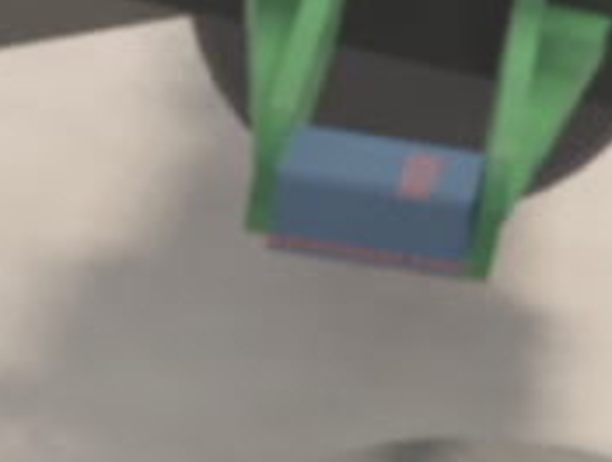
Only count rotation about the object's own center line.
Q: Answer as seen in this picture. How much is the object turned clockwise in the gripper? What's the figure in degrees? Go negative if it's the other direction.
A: -4.2
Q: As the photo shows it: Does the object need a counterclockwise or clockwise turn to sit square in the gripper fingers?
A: Clockwise
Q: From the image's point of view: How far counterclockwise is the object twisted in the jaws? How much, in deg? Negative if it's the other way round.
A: 4.2
